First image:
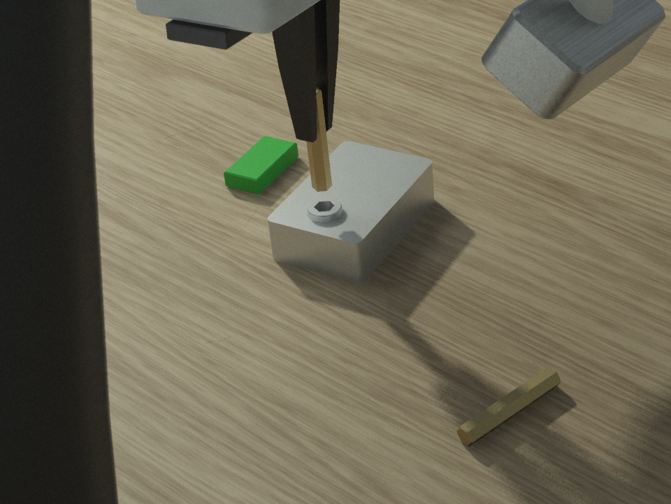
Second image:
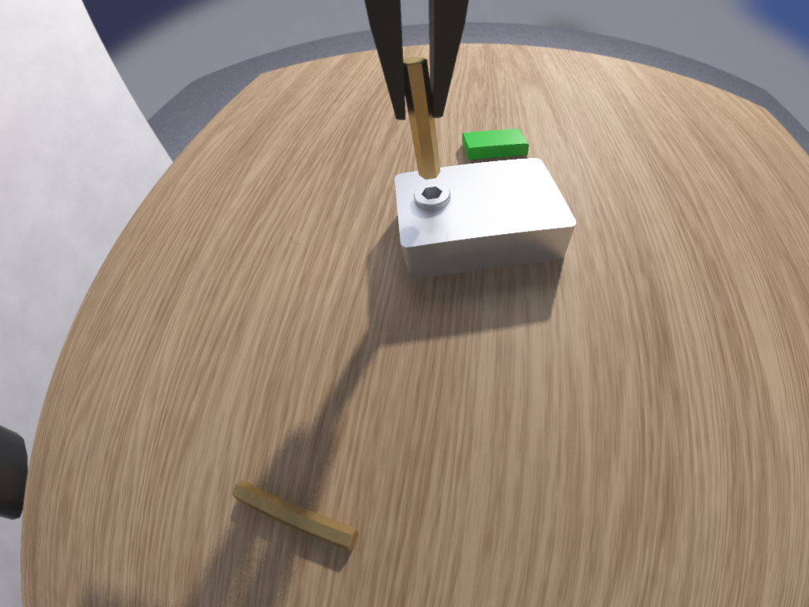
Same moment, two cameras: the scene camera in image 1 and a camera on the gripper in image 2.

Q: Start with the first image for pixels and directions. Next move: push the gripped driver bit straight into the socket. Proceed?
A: Yes. It's lined up and straight, so push it straight in.
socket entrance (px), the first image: (324, 206)
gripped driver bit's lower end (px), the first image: (322, 187)
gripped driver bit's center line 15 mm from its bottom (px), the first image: (318, 154)
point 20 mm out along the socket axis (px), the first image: (319, 162)
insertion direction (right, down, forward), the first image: [0.09, 0.81, 0.58]
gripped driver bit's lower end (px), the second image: (429, 174)
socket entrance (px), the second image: (431, 192)
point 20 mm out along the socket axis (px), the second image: (426, 148)
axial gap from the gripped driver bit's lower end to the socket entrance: 9 mm
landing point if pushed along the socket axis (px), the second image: (431, 192)
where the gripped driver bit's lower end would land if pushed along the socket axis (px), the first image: (324, 206)
